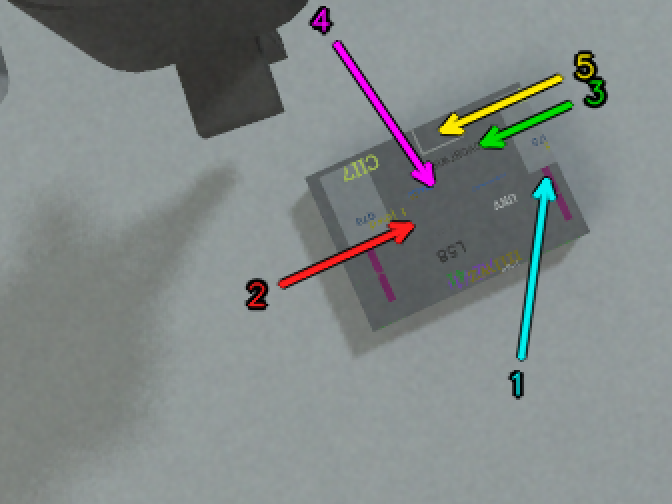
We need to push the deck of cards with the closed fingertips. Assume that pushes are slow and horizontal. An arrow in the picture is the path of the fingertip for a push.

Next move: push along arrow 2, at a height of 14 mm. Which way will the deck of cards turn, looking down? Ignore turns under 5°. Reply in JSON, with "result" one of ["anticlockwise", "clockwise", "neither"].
{"result": "neither"}
